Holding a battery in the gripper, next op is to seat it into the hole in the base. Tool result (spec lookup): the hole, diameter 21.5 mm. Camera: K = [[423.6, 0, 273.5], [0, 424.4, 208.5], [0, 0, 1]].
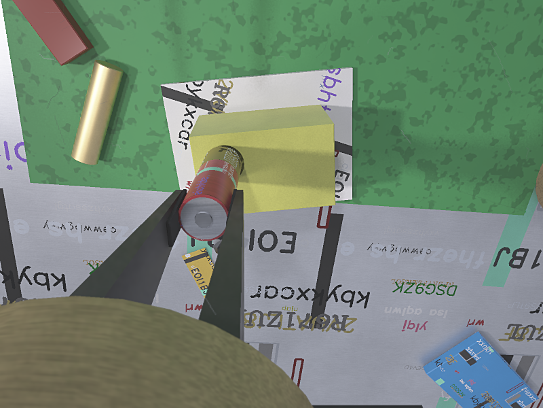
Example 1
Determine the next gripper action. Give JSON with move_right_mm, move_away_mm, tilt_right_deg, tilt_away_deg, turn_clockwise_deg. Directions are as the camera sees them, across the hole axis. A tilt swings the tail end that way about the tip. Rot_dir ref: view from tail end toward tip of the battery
{"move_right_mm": 1.2, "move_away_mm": 0.2, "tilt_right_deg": 3, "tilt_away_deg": 0, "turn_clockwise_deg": 0}
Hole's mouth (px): (225, 163)
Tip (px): (222, 164)
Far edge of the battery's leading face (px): (219, 181)
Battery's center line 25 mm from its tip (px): (217, 179)
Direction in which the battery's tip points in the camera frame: [0.00, -0.41, 0.91]
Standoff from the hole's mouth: 1.7 mm
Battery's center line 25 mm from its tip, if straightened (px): (219, 180)
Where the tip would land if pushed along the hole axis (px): (222, 163)
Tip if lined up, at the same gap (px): (224, 164)
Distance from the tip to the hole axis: 1.2 mm
